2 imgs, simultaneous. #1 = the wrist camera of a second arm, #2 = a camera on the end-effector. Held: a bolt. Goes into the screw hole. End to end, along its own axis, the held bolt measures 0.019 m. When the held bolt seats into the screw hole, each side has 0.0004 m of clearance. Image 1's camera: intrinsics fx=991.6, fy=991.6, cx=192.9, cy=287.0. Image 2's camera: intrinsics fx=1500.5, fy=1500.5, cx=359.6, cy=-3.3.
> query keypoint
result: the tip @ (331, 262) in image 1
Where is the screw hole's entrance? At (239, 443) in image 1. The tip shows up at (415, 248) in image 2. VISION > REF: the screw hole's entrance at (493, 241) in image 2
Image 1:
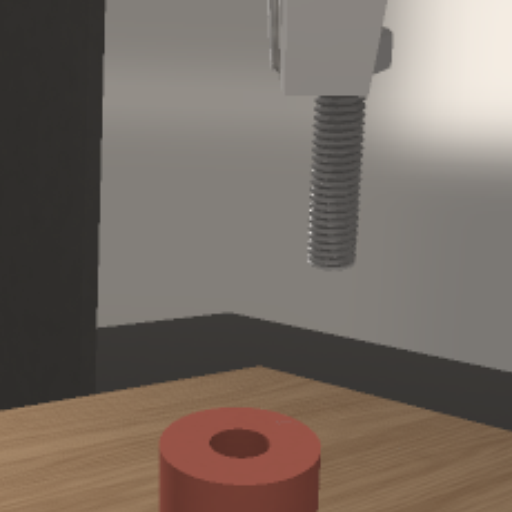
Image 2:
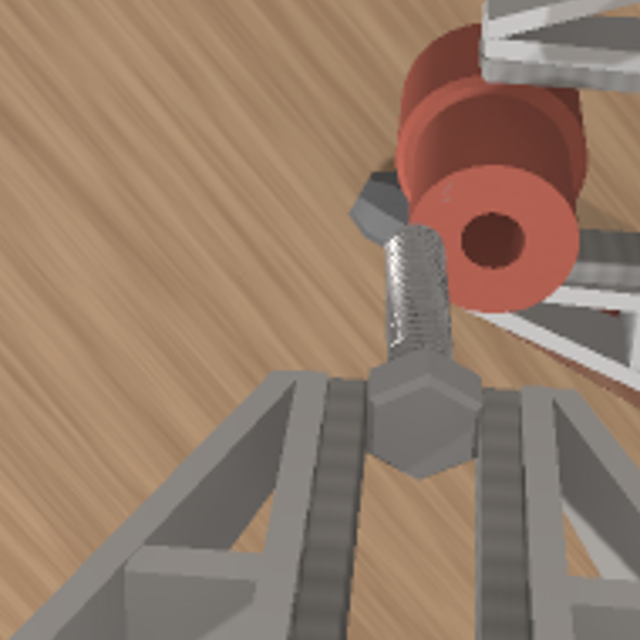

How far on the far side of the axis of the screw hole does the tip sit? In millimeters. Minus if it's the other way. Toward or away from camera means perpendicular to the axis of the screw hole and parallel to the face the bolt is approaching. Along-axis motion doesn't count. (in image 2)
-7.4
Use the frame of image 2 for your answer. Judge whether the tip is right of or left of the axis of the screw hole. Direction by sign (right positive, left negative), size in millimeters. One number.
-5.5
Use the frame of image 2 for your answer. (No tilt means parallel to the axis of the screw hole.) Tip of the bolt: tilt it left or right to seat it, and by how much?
Right by 4°
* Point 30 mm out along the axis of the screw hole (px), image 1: (249, 60)
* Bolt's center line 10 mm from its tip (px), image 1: (338, 141)
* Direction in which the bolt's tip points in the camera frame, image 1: [0.00, 0.92, 0.39]
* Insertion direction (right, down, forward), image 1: [-0.01, 0.94, 0.33]
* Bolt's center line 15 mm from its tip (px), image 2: (421, 392)
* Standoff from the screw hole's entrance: 13.4 mm
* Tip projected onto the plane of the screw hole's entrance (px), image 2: (421, 151)
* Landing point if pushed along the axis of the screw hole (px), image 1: (322, 412)
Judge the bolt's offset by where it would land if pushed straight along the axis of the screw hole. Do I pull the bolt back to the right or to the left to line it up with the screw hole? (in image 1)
left
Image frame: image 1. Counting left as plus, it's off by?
-6.7 mm
